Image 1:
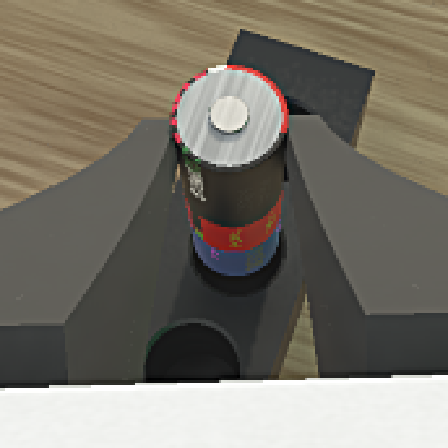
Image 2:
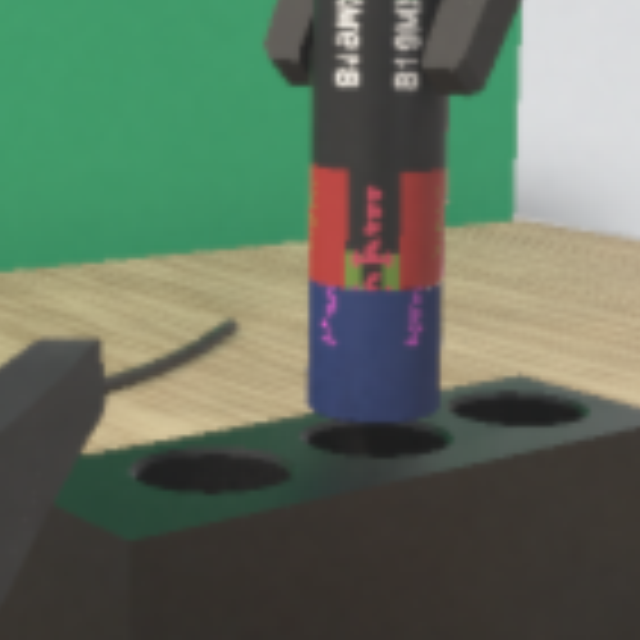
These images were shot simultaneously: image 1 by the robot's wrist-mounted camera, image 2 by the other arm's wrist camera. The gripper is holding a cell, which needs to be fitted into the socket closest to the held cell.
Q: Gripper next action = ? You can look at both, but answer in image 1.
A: Shift the cell 1.9 mm toward the viewer. Then push it straight in.
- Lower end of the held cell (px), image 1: (236, 234)
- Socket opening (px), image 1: (237, 248)
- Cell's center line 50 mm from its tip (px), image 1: (231, 158)
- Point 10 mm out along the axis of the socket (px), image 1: (236, 236)
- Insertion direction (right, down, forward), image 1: [0.00, 0.40, 0.92]
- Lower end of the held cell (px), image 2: (373, 407)
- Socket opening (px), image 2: (377, 436)
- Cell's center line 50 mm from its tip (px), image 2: (380, 88)
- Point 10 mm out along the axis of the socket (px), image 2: (378, 375)
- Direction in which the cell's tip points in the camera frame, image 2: [-0.03, 0.98, 0.22]
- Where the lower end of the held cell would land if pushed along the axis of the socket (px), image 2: (372, 439)
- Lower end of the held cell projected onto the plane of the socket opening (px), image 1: (236, 241)
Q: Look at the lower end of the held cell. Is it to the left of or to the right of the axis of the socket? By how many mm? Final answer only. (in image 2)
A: Left, 0.7 mm
